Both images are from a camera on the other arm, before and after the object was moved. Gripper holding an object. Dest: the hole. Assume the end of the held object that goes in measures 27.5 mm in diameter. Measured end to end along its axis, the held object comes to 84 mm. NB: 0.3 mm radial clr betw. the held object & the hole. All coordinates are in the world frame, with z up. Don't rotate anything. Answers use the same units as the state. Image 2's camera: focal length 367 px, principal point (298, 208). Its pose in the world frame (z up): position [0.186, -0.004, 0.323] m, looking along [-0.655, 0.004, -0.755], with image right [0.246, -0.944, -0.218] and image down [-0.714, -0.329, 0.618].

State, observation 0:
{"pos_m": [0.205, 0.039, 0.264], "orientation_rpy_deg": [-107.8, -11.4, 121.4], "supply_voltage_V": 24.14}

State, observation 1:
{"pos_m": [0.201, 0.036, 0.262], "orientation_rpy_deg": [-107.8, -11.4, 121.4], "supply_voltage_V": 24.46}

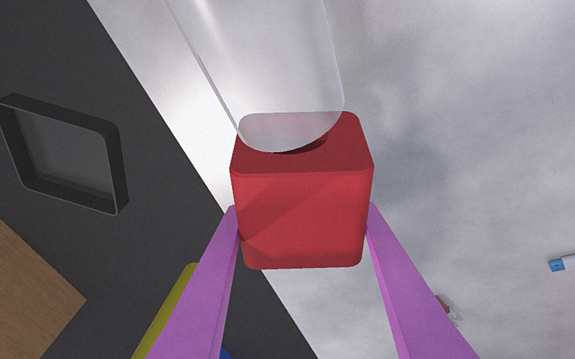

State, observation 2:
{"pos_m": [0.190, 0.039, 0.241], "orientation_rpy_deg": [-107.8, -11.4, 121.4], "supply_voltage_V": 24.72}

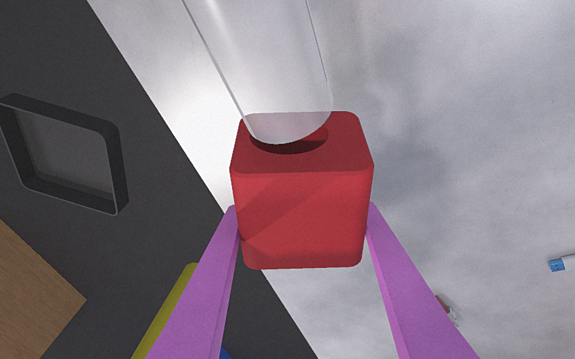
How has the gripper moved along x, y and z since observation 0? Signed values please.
[-0.015, 0.000, -0.023]
